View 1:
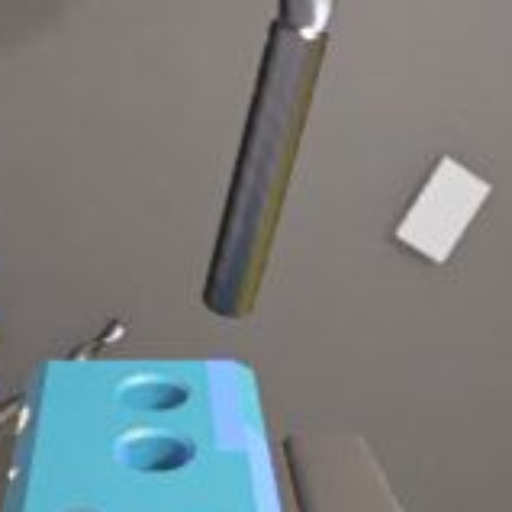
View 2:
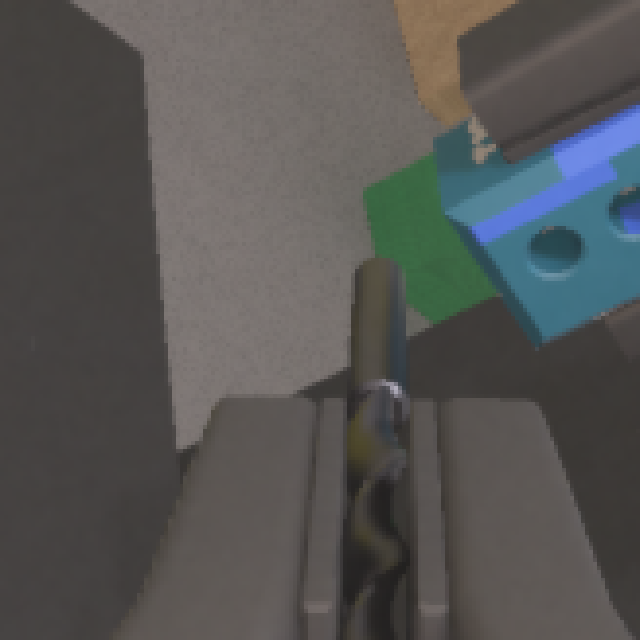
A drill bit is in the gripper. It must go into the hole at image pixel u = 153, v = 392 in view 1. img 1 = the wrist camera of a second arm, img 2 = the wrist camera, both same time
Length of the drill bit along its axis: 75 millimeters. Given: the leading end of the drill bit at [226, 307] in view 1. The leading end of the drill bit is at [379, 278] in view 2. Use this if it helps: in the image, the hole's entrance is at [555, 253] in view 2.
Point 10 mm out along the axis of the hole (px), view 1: [153, 298]
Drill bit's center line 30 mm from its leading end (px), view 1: [292, 57]
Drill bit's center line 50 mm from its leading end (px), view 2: [376, 501]
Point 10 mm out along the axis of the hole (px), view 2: [567, 301]
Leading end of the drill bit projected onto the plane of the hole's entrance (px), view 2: [379, 275]
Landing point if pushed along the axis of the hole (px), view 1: [226, 312]
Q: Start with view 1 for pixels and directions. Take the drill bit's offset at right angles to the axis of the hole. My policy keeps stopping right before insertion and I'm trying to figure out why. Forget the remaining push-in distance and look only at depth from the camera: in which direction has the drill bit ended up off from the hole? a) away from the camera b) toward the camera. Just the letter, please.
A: a
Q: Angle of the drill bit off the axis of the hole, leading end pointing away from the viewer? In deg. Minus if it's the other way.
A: 4
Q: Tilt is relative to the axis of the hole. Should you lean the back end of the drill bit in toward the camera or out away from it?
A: away
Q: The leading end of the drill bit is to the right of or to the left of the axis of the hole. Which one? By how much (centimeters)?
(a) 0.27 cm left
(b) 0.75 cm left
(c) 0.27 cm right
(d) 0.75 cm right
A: d
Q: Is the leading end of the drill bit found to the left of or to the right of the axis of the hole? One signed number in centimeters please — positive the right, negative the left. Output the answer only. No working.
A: 0.75
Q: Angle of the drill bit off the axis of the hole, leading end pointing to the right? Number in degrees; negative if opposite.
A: -11
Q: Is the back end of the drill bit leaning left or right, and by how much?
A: Right, 11°
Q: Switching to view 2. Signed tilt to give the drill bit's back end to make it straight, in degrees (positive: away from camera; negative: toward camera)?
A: +12°
